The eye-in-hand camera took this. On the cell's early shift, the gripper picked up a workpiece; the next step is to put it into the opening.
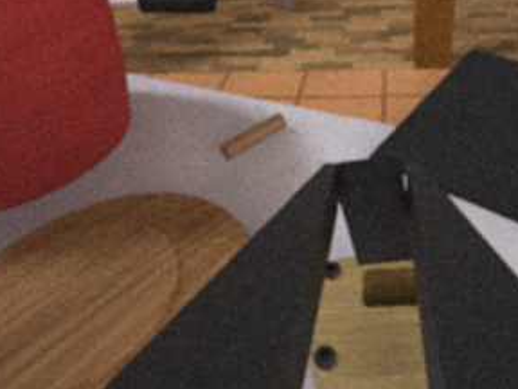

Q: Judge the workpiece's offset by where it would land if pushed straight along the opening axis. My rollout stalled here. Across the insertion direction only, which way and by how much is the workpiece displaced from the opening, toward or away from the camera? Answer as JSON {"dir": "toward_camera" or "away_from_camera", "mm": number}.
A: {"dir": "toward_camera", "mm": 5}
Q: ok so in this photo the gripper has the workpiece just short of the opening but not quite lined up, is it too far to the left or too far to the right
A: too far to the left
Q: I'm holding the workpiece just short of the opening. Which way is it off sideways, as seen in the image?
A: Left.
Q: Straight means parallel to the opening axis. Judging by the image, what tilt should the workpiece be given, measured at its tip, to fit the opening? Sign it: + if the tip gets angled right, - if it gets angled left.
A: -7.3°
